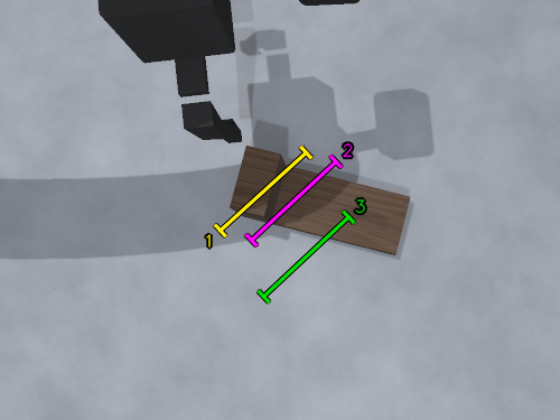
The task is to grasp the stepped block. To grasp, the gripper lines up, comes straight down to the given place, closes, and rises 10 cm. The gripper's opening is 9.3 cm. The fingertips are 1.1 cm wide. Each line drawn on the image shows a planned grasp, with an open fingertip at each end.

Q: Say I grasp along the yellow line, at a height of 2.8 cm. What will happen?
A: It's held firmly, and lifts cleanly.
